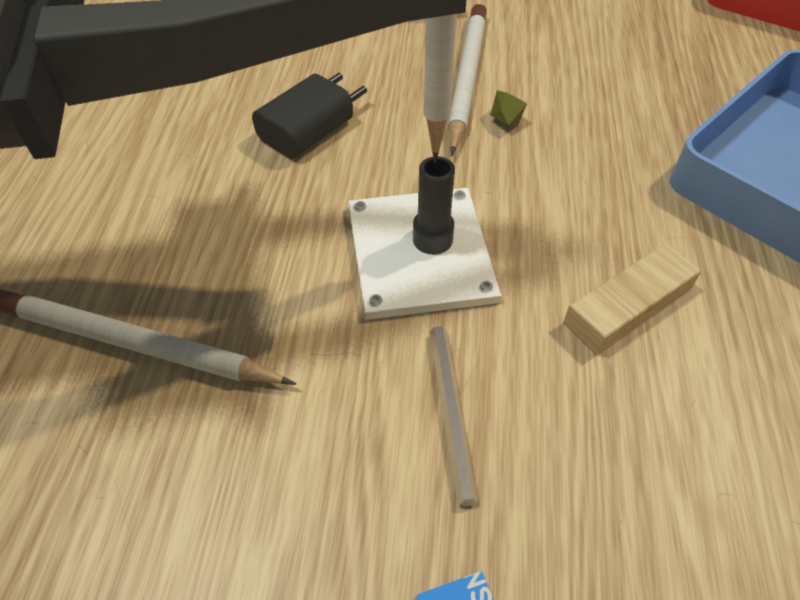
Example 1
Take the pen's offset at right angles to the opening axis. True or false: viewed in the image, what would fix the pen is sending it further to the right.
True

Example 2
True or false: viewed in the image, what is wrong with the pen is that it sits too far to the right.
False

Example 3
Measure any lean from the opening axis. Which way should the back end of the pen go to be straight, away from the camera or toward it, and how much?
Toward the camera, 3 degrees.

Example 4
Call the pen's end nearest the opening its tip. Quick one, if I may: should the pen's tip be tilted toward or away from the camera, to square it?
Away

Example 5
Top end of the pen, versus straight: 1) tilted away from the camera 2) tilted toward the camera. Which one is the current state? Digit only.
1
